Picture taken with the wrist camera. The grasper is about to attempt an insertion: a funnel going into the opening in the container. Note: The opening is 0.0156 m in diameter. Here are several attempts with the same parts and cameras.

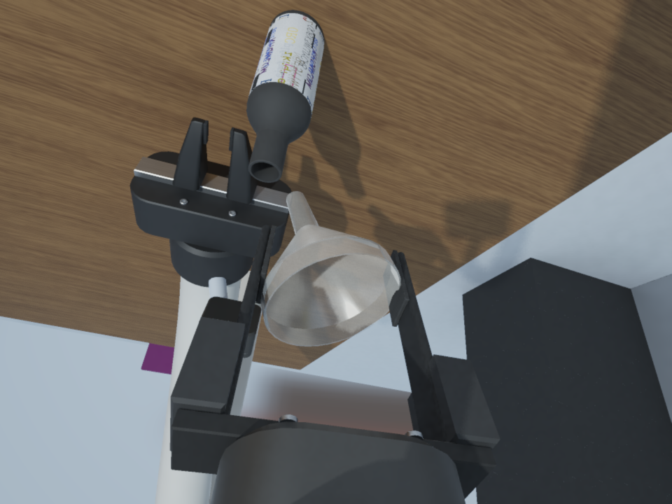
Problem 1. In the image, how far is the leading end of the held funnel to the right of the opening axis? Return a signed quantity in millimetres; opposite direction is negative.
20
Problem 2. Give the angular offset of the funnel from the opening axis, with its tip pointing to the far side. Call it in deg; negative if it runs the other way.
20
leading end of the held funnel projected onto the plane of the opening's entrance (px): x=295, y=195
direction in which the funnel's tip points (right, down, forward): [-0.29, -0.68, 0.67]

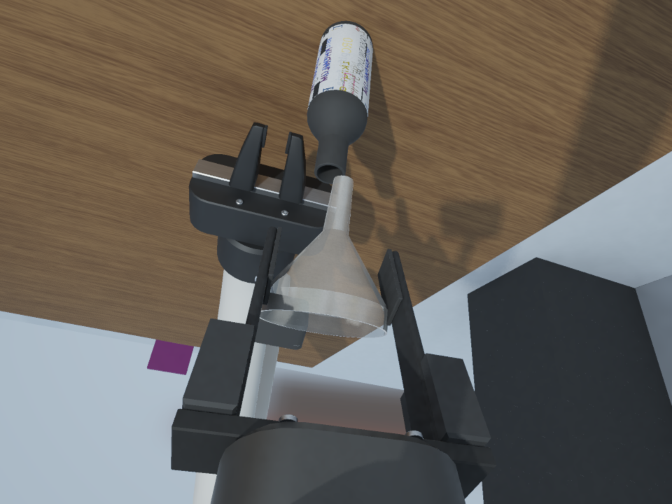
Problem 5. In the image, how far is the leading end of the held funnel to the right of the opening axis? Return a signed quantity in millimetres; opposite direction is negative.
8
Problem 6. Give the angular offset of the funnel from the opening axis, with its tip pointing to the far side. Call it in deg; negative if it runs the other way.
-10
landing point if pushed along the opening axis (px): x=345, y=164
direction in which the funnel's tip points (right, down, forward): [0.14, -0.93, 0.33]

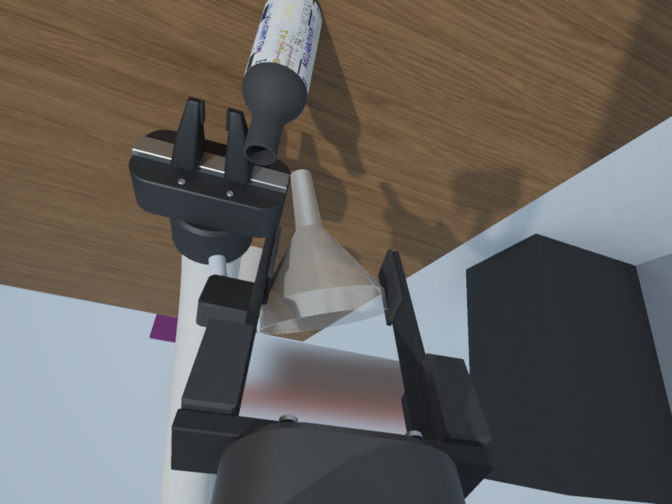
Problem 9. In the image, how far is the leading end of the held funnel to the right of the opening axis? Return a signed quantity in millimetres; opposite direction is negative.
24
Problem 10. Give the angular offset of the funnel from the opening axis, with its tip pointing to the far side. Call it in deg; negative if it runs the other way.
-5
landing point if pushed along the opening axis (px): x=303, y=160
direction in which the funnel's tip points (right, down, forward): [-0.17, -0.95, 0.28]

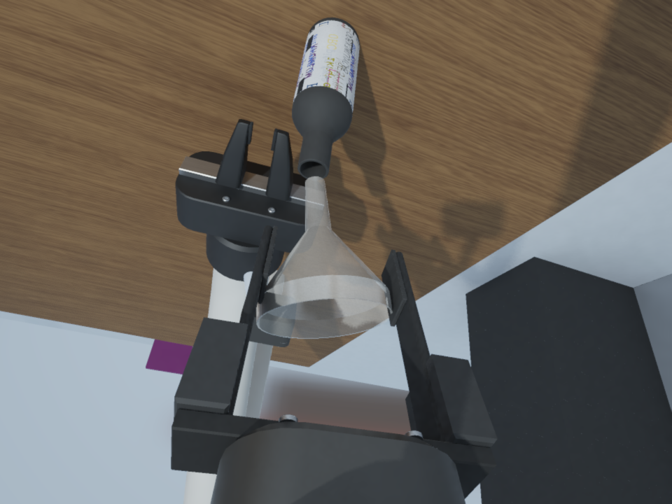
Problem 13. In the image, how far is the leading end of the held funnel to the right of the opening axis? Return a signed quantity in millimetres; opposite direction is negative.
2
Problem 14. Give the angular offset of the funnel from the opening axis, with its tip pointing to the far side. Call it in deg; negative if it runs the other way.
-2
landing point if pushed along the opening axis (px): x=317, y=165
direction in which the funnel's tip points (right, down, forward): [-0.08, -0.89, 0.44]

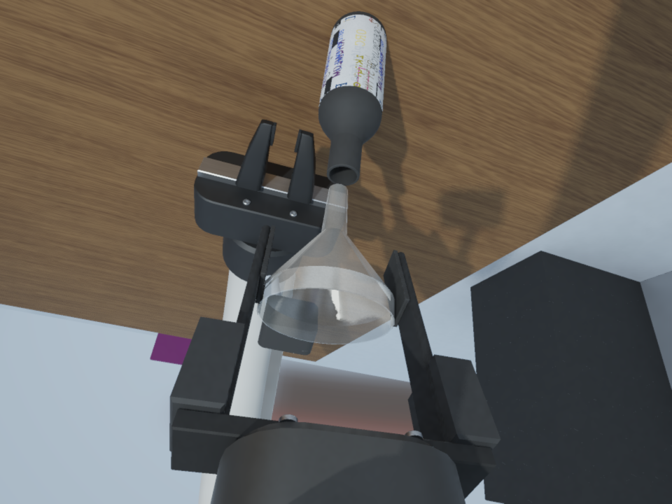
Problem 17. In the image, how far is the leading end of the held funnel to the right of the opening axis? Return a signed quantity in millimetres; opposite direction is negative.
-2
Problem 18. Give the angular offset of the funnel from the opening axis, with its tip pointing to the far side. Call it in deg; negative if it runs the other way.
5
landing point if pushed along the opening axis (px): x=338, y=185
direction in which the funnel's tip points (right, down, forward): [0.08, -0.83, 0.54]

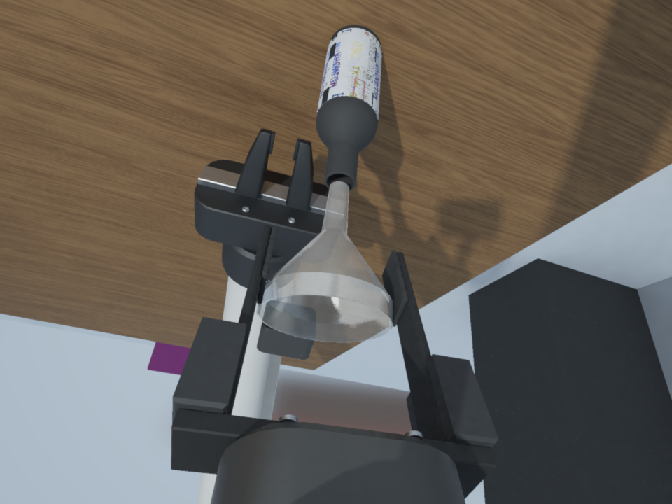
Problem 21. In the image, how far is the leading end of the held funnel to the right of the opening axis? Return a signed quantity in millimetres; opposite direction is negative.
0
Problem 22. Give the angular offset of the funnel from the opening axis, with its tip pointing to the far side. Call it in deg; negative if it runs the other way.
0
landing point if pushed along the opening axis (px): x=340, y=182
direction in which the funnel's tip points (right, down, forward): [0.09, -0.87, 0.49]

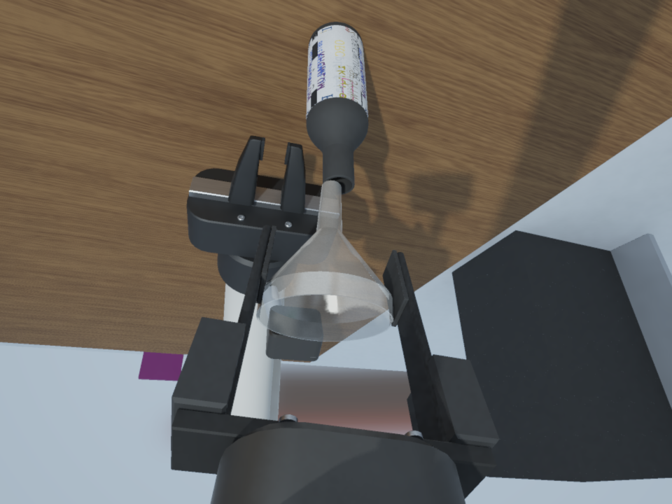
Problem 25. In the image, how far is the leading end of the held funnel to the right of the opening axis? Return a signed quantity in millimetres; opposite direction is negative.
-4
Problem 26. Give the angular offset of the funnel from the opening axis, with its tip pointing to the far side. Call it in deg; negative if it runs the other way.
2
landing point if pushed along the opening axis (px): x=331, y=184
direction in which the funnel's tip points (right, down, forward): [0.03, -0.87, 0.50]

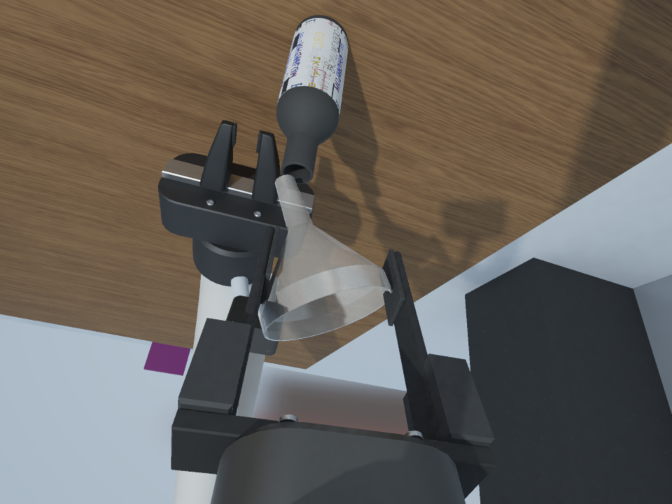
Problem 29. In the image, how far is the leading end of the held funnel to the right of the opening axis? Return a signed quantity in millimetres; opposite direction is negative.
-6
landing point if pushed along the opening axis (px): x=286, y=172
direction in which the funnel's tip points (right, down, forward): [-0.32, -0.86, 0.39]
